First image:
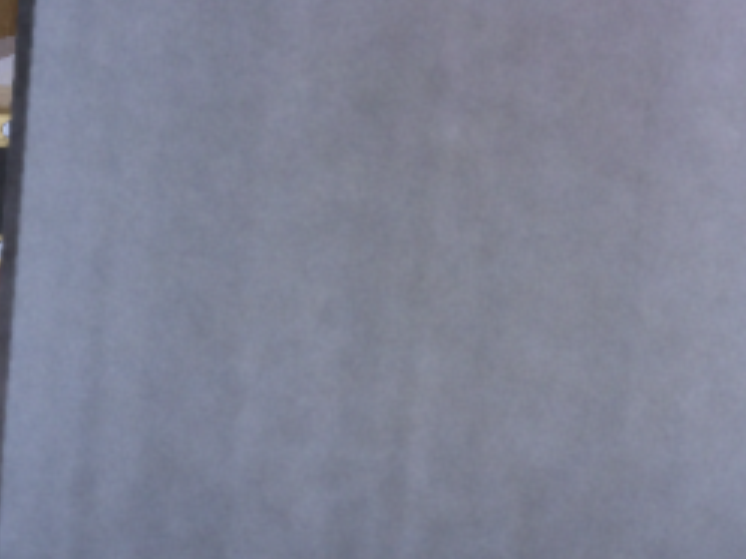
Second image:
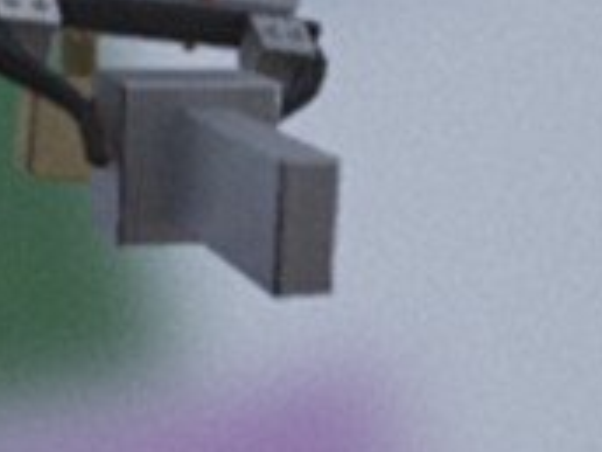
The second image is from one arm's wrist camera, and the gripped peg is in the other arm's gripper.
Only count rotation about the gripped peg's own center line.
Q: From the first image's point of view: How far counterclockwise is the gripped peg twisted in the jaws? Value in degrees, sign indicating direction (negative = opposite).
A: -6
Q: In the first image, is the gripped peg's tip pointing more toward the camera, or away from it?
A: Away
